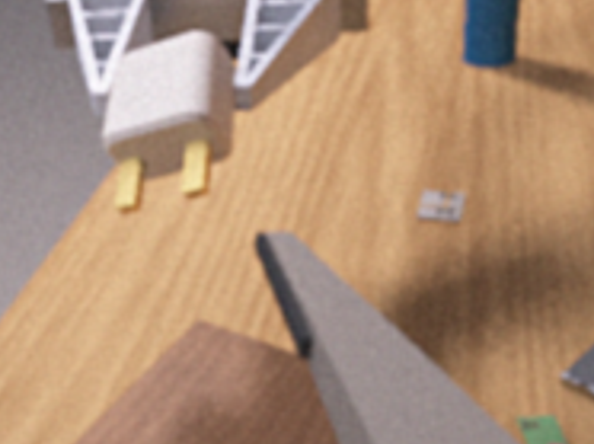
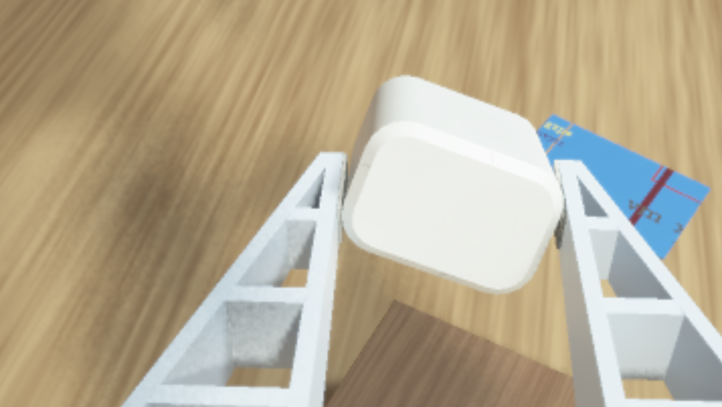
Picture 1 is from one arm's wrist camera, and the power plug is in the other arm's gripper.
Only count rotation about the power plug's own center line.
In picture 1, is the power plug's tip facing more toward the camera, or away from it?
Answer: Toward
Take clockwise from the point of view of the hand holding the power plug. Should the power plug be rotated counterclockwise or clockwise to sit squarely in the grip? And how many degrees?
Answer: 19° counterclockwise
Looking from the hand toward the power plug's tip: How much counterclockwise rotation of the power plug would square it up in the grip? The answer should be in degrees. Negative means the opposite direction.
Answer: 19
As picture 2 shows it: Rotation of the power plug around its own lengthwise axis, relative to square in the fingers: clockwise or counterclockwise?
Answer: Clockwise
